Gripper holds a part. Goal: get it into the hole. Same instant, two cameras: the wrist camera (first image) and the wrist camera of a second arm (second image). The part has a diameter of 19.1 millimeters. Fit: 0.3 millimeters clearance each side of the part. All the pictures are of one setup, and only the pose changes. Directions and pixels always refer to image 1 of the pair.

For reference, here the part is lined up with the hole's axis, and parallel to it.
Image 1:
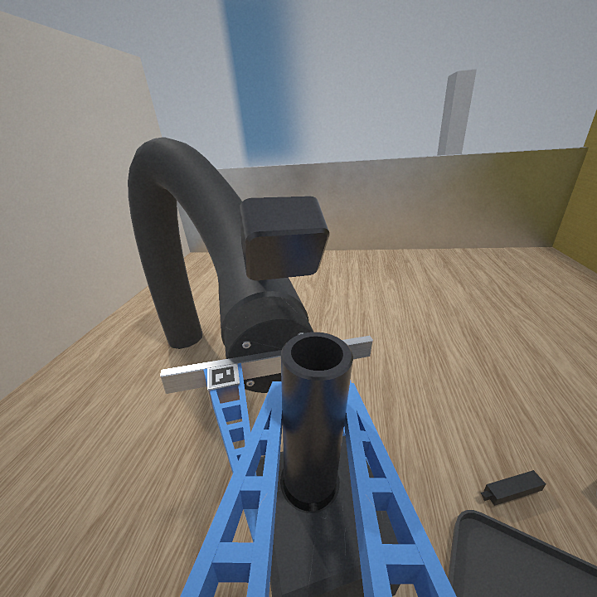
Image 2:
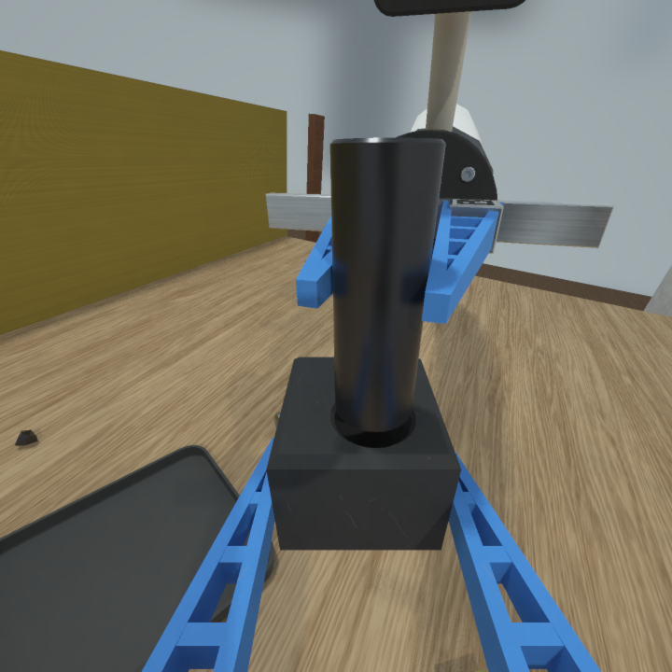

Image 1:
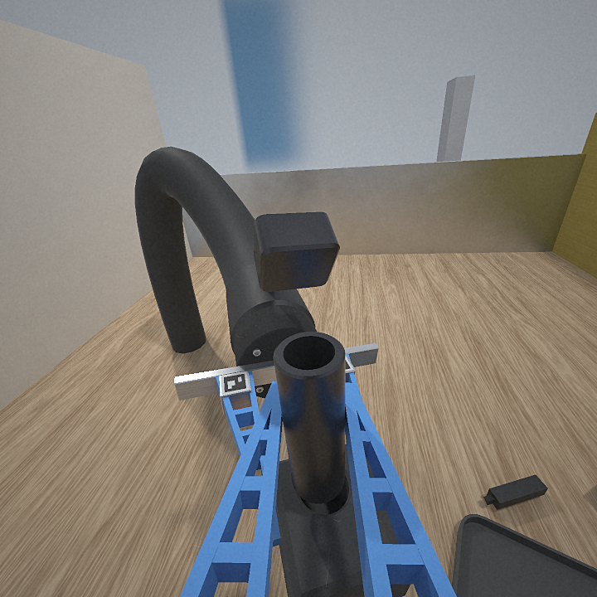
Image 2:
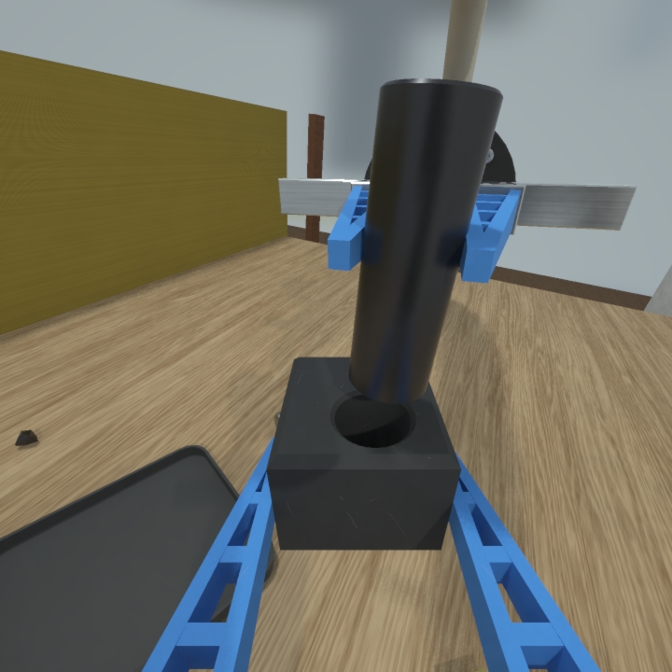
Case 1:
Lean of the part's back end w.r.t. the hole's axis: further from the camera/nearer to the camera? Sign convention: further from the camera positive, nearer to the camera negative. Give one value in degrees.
-1

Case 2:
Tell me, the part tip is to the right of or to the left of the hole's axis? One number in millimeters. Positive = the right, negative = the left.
-2.4

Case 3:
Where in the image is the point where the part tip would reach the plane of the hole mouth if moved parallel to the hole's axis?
(316, 490)

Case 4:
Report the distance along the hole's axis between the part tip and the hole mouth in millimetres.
10.8 mm

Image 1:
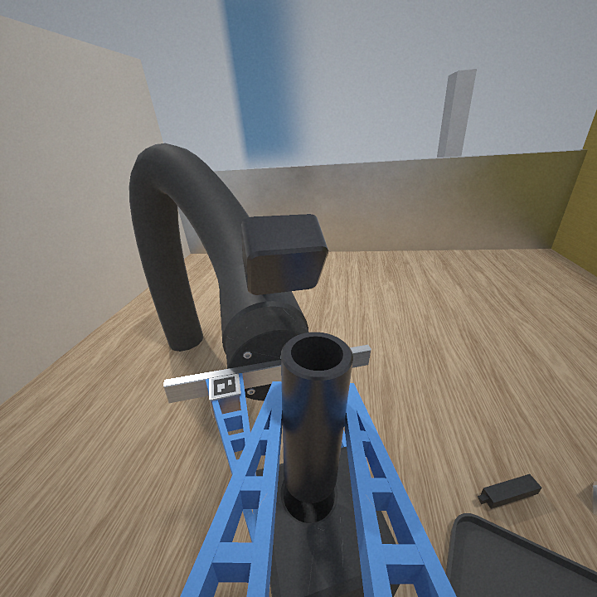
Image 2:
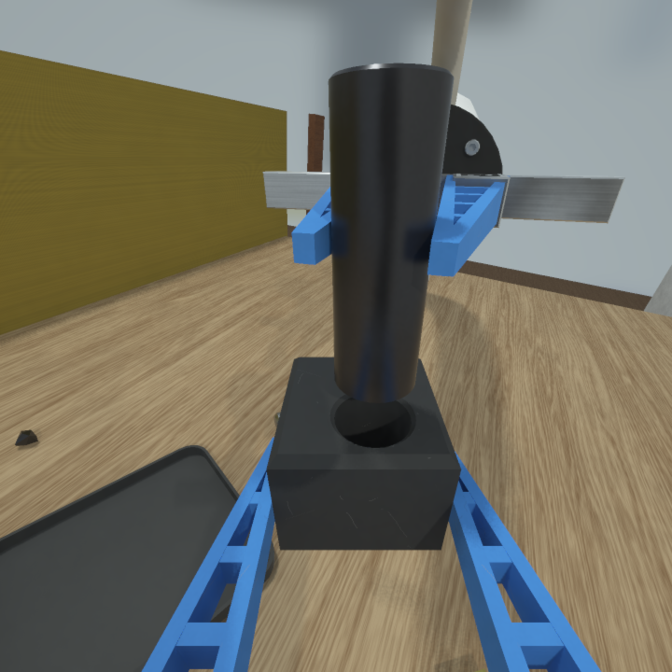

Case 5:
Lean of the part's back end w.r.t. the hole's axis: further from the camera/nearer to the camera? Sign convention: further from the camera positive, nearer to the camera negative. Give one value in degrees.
0

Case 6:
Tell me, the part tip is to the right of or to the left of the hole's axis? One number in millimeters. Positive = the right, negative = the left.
0.0

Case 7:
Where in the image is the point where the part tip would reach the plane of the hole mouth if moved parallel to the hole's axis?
(309, 491)

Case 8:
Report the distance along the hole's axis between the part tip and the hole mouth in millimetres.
12.1 mm

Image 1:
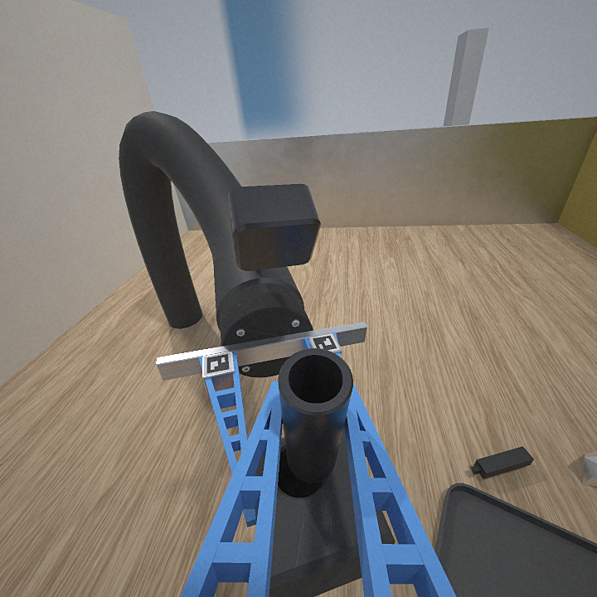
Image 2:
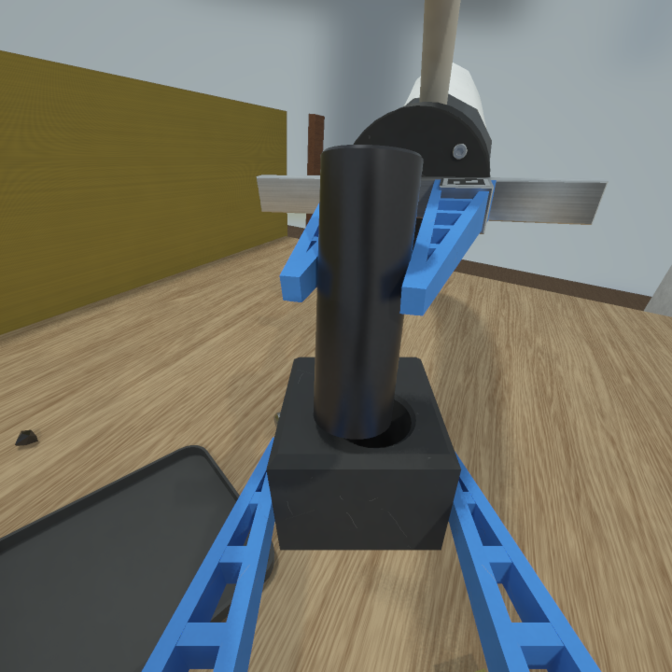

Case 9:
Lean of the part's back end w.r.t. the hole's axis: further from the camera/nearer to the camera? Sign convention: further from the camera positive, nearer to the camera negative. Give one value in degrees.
-10

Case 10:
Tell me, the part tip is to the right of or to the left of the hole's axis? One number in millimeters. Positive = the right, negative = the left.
4.3

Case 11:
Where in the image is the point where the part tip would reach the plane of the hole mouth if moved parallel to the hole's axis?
(311, 457)

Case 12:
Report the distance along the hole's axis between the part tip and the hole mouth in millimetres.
2.3 mm

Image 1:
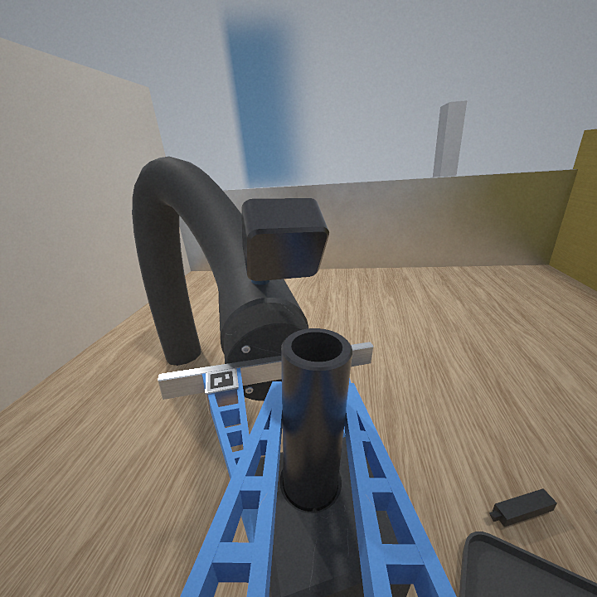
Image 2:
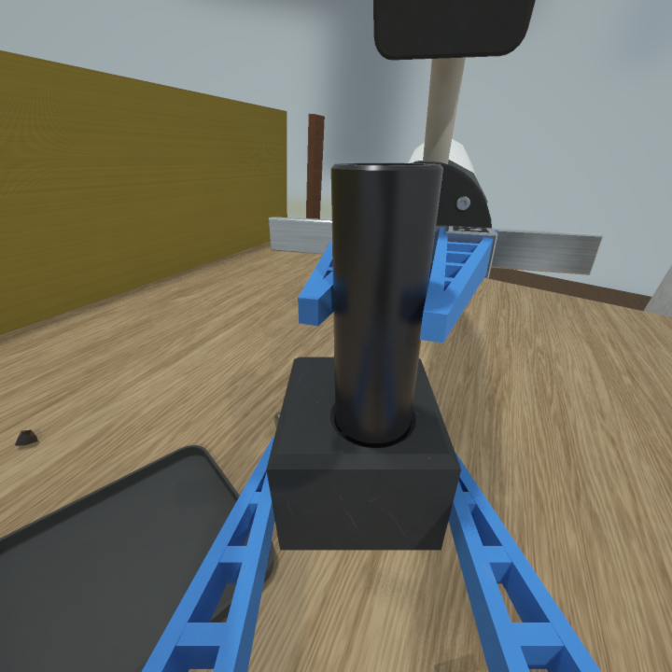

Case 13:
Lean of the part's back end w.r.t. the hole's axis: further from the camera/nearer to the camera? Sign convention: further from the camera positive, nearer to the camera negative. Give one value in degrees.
0

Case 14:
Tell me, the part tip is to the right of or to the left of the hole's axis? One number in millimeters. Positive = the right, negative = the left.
0.0

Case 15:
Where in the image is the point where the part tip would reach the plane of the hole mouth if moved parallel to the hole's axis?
(310, 479)

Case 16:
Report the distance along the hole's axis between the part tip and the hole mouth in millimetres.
0.2 mm

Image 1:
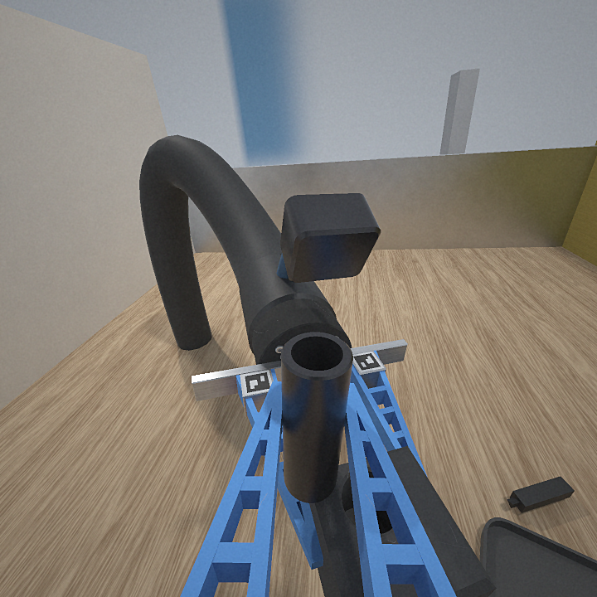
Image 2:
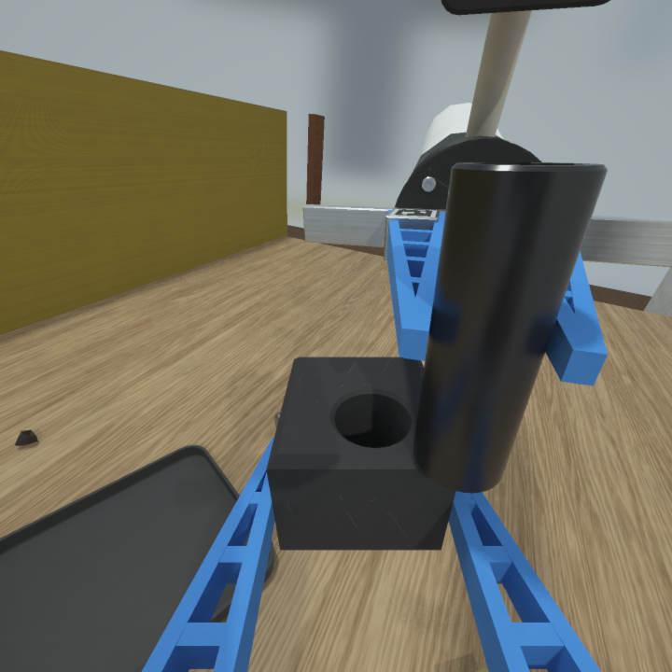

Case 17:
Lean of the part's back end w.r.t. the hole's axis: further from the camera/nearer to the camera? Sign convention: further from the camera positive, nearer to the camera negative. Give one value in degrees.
0

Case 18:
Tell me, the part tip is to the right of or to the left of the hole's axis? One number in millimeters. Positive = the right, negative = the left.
-21.8

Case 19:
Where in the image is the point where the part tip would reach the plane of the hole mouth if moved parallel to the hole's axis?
(310, 474)

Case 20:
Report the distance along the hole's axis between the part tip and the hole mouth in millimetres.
0.5 mm
